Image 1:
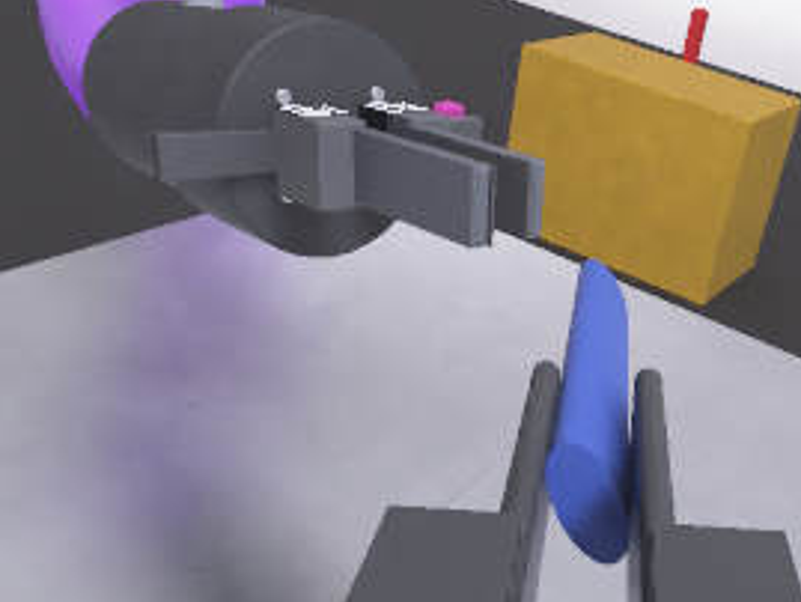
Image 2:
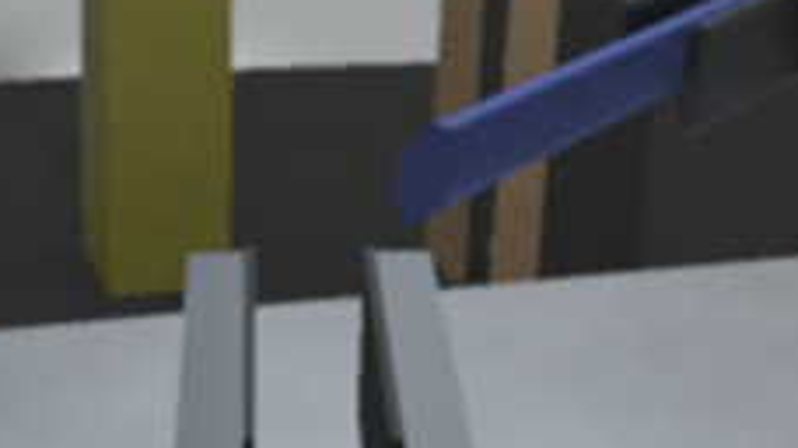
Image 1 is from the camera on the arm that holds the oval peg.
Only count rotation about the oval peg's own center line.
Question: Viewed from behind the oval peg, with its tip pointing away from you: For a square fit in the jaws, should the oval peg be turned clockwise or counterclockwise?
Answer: Clockwise
